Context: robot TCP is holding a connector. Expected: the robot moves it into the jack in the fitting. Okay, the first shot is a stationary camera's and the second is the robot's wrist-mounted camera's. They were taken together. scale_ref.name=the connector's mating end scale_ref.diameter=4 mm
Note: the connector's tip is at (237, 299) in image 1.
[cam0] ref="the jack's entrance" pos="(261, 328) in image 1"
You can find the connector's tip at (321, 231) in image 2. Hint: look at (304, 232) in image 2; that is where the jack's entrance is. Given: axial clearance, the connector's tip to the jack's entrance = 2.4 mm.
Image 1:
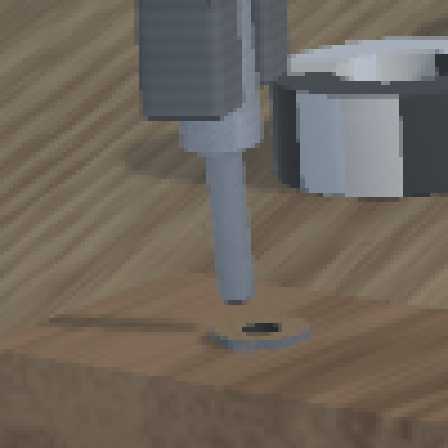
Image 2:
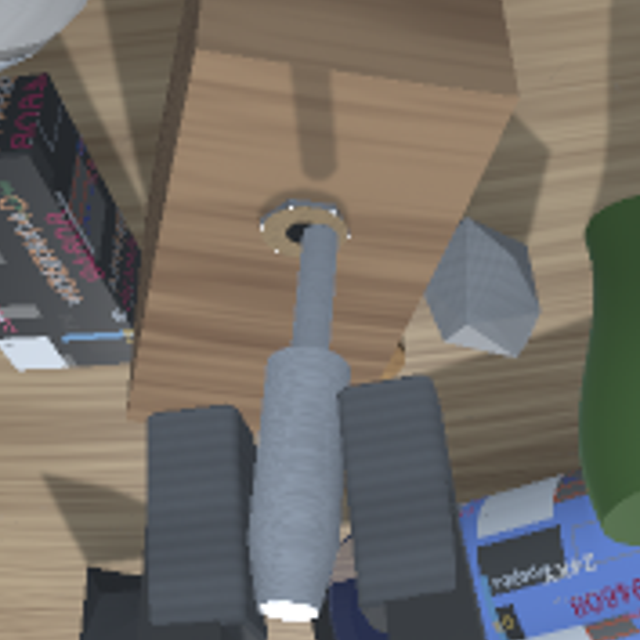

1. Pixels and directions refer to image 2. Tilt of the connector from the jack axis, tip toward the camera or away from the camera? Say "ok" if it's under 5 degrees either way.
ok
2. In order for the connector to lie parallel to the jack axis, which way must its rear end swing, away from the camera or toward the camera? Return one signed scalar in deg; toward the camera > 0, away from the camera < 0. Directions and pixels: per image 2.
0.7
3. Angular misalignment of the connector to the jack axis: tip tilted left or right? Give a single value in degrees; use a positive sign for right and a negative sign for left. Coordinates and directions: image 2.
5.1
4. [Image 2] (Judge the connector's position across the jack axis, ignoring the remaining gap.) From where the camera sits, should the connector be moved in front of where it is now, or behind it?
behind
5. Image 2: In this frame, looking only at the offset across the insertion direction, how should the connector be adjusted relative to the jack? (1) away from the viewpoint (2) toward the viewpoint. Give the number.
1
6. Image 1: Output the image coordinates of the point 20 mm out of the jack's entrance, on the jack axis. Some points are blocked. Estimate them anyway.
(249, 146)
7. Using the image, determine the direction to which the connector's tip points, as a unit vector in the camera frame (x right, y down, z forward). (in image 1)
[0.10, 0.96, 0.27]
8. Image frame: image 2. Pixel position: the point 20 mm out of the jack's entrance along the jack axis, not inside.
(306, 380)
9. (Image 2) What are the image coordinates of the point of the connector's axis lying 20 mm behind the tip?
(307, 383)
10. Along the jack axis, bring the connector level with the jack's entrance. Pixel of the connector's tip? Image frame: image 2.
(320, 214)
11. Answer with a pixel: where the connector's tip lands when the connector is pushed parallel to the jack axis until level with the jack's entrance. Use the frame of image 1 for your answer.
(239, 321)
